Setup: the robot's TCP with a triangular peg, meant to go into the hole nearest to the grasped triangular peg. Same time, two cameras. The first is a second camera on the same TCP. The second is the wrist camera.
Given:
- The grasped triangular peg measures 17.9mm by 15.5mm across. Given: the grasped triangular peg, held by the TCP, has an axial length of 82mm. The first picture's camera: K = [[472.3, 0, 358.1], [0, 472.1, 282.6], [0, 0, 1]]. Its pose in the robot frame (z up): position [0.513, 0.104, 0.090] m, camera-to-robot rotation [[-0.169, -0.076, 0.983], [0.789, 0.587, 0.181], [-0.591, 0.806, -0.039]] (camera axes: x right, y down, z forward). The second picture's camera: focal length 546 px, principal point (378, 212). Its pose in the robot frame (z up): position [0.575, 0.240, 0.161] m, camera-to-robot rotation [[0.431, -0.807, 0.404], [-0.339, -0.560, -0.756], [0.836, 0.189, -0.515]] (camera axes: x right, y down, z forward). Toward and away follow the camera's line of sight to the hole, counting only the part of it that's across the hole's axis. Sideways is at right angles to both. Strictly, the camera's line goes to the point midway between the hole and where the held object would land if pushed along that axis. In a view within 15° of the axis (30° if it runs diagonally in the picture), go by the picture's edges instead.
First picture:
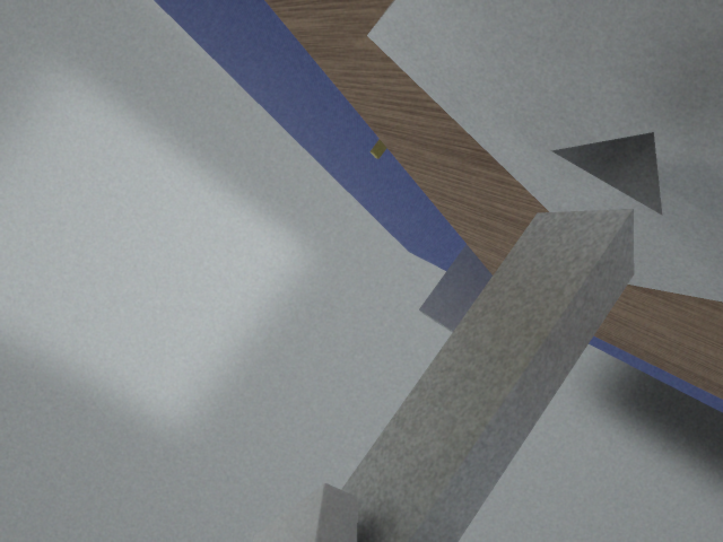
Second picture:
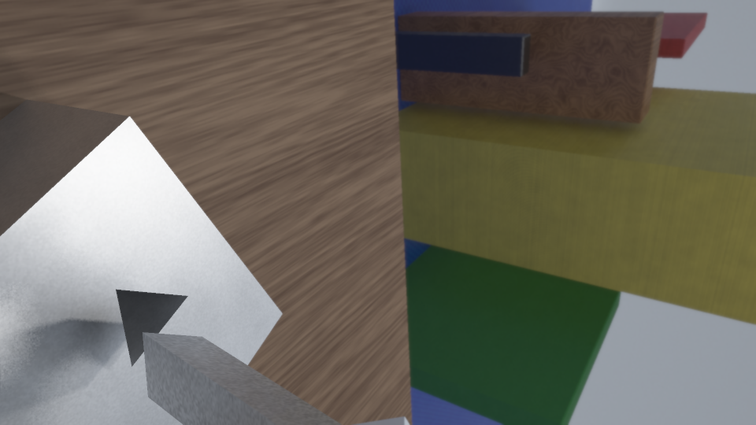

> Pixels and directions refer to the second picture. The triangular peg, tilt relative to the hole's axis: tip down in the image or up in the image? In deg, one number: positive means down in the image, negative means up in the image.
-5
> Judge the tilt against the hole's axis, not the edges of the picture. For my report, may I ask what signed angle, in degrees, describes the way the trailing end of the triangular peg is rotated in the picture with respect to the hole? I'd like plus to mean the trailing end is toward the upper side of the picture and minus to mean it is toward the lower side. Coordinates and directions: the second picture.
-5°
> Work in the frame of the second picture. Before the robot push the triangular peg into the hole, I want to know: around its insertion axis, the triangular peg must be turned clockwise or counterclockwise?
Counterclockwise
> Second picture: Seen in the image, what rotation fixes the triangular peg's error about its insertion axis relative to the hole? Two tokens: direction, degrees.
anticlockwise 3
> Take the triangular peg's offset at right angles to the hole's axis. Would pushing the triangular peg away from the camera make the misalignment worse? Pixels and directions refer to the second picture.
No
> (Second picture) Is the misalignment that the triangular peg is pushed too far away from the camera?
No
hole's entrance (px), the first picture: (618, 168)
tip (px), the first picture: (598, 233)
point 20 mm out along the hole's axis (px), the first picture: (549, 265)
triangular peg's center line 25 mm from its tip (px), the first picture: (507, 367)
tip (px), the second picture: (165, 355)
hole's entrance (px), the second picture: (146, 317)
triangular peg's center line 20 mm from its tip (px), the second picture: (221, 394)
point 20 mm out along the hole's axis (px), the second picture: (199, 342)
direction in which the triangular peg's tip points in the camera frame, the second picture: [-0.80, -0.28, 0.53]
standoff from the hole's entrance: 13.3 mm
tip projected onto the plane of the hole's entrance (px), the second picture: (131, 337)
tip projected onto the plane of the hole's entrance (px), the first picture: (648, 163)
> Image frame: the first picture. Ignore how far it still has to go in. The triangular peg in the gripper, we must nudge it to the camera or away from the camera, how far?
Away from the camera, 5.0 mm.
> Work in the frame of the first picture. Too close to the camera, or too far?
Too close.
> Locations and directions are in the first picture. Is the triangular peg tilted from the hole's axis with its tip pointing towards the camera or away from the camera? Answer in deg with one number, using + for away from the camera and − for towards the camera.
5
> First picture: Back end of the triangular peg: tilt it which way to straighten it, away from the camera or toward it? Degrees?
Away from the camera, 5°
